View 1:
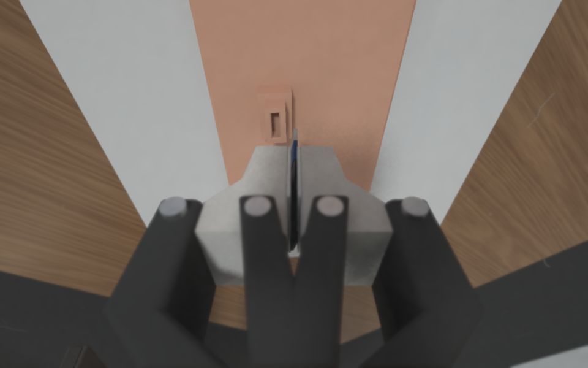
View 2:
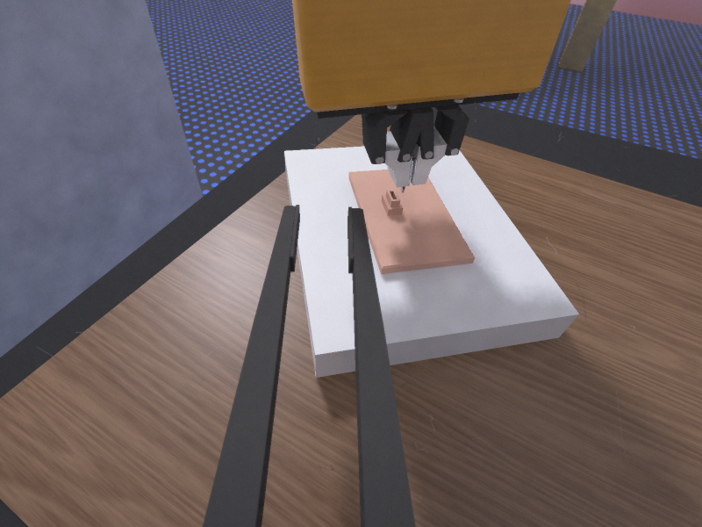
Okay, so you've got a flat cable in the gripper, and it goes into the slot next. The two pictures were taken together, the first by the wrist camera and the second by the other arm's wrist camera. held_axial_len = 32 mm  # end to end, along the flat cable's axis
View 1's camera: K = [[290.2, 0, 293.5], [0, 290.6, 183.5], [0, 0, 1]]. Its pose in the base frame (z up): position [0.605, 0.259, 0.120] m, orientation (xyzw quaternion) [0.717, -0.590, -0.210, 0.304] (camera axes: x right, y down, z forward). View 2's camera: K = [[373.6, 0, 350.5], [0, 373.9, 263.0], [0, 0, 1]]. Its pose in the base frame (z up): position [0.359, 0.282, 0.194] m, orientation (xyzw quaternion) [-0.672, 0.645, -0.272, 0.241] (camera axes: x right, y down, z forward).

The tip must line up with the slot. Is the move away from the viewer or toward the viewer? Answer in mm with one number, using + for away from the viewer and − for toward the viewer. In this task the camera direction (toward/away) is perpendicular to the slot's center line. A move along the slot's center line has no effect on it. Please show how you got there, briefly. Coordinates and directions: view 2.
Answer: View 2: tip at (402, 188), slot at (393, 195)
View 1: tip at (293, 136), slot at (275, 126)
Let g be the gap along the axis, d the offset away from view 2's camera, and s the offset to the right in view 2
s ≈ 4.8 mm
In view 2 it looks 5.1 mm out along the axis: 0.81 g + 0.59 d - 0.01 s = 5.1
In view 1 it looks 2.9 mm out along the axis: 0.53 g - 0.79 d + 0.3 s = 2.9
Solving: g = 5.2 mm, d = 1.6 mm
Answer: -1.6
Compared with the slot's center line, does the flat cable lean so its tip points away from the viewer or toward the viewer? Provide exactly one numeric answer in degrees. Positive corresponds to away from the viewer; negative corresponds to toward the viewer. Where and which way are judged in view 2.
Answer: 18
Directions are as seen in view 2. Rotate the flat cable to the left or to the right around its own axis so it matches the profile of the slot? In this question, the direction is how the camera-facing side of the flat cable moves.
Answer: Right
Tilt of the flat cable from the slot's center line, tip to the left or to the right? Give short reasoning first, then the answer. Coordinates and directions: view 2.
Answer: Tip at (402, 188)
30 mm back along its center line: (411, 157)
If it were straight, that would be at (409, 146)
The difference has a component of 3.6 px to the right
At about 1.73 px/mm, that's 3.6 / 1.73 = 2.1 mm
Its rear end leans asin(2.1 / 30) = 4° that way, so its tip points to the left
Answer: Left
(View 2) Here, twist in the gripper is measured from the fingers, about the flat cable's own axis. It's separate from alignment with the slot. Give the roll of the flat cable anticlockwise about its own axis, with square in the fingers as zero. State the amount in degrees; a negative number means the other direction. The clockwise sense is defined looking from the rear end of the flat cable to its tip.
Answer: -9
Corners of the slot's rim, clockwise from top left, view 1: (270, 113), (279, 113), (280, 138), (272, 138)
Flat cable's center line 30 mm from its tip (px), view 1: (294, 238)
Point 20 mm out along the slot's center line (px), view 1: (276, 170)
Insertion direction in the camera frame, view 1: [-0.06, -0.68, 0.73]
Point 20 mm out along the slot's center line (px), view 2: (397, 168)
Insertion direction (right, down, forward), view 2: [-0.05, 0.67, 0.74]
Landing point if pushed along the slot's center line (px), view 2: (400, 194)
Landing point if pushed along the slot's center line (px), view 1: (292, 126)
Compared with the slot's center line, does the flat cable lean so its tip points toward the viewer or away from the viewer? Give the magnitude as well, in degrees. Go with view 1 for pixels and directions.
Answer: Toward, 18 degrees
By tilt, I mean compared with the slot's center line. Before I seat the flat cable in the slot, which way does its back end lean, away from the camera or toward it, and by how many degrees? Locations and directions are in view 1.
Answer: Away from the camera, by 18 degrees.
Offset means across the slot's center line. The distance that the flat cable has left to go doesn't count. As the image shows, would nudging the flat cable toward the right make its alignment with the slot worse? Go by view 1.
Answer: Yes
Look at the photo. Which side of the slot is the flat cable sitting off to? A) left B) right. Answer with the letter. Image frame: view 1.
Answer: B
